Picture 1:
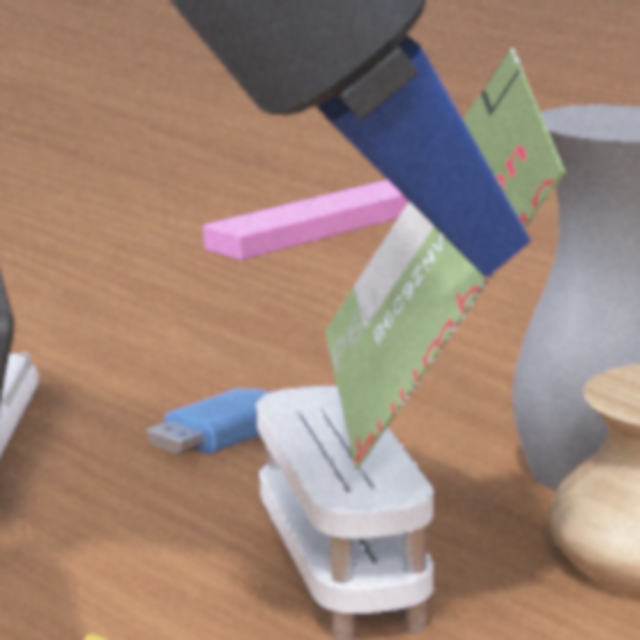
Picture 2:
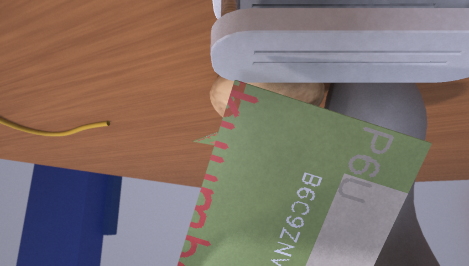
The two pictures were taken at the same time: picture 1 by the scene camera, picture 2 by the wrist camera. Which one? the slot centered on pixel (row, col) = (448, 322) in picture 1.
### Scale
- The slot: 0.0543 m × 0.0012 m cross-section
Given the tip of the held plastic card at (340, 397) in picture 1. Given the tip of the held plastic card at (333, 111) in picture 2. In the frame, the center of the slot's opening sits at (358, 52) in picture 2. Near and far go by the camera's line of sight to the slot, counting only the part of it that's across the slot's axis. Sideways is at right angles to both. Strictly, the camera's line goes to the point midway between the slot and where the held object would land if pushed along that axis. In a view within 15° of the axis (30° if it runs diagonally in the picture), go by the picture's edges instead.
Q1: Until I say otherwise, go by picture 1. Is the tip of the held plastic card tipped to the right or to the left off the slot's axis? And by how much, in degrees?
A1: Left, 30.3 deg
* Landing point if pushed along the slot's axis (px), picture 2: (328, 58)
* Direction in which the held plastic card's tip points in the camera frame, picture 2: [0.30, -0.93, -0.21]
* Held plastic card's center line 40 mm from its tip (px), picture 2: (282, 242)
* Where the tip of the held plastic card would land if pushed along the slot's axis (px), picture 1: (342, 457)
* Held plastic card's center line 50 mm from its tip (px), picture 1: (450, 234)
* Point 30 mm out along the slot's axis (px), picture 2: (372, 166)
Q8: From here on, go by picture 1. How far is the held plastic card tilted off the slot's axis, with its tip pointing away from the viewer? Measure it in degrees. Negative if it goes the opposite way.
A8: 13.0
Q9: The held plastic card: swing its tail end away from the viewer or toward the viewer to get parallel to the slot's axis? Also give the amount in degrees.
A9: Away, 13.0 deg
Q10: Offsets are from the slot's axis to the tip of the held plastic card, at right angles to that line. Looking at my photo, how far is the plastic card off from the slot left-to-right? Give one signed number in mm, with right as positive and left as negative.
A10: +4.4 mm
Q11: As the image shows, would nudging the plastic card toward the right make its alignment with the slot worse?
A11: Yes
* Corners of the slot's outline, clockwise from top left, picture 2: (259, 51), (459, 51), (456, 54), (259, 54)
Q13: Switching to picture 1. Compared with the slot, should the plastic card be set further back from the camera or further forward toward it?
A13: Further back
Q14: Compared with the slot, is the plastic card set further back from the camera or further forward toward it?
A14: Further forward
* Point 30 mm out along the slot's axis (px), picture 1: (318, 329)
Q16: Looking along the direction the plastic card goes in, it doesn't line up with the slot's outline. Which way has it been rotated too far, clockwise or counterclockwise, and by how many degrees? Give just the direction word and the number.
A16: clockwise 2.0
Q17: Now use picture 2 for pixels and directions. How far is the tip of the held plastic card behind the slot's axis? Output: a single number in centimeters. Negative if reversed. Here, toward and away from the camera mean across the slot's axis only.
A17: 0.02
